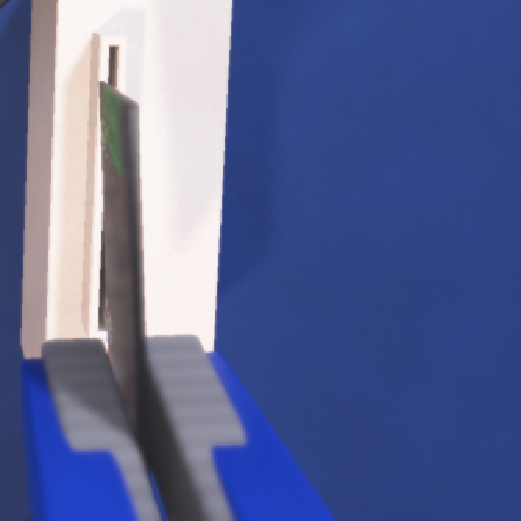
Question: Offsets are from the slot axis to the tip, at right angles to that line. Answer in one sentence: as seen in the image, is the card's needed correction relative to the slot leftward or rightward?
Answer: Its needed correction is rightward.
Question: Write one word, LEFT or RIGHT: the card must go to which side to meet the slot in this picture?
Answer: RIGHT
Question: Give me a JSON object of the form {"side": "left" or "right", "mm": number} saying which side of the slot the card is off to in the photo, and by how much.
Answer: {"side": "left", "mm": 3.5}
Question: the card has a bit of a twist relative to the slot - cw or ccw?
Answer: ccw
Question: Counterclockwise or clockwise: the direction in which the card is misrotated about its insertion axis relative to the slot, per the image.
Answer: counterclockwise
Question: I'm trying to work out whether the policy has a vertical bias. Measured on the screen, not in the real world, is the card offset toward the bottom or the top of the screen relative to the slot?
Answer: Bottom
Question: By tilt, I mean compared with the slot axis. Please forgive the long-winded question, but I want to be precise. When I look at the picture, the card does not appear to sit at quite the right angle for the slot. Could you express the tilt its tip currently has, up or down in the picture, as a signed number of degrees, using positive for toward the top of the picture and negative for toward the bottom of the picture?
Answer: -7°
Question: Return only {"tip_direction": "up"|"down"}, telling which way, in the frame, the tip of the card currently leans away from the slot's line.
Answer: {"tip_direction": "down"}
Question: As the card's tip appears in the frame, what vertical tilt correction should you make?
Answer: Tip tilted up
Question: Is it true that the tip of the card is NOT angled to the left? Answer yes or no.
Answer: yes
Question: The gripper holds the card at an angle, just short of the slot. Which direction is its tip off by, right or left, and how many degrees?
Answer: Right, 9 degrees
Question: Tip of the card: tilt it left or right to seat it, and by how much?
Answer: Left by 9°
